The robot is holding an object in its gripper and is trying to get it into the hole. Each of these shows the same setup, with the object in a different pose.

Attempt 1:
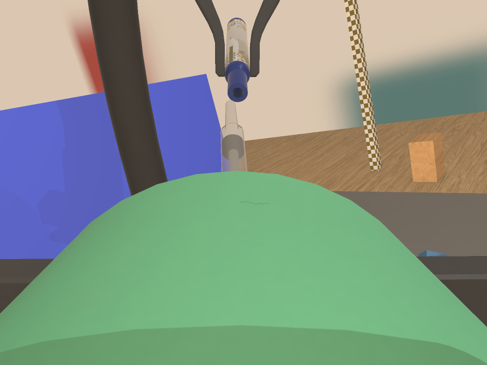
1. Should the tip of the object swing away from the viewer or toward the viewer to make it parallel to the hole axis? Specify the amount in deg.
Away, 7°

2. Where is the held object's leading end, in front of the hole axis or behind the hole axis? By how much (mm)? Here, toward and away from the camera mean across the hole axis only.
In front, 8.6 mm

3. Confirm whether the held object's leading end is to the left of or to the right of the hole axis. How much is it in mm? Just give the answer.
Left, 3.6 mm
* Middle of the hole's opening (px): (237, 92)
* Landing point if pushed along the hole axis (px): (230, 77)
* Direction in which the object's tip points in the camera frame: [-0.06, -0.76, 0.65]

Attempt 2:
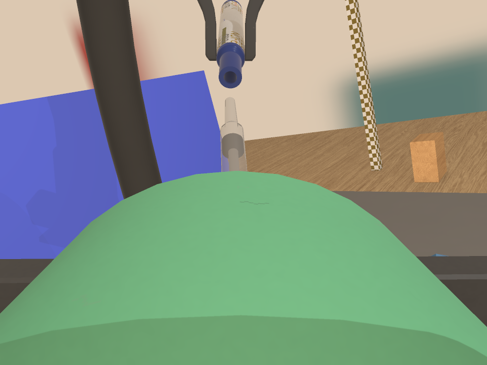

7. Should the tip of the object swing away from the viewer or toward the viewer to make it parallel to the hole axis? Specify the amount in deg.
Away, 9°

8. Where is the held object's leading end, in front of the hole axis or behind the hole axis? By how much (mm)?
Behind, 6.0 mm
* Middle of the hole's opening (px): (230, 77)
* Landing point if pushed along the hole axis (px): (230, 89)
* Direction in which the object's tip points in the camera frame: [-0.06, -0.78, 0.62]
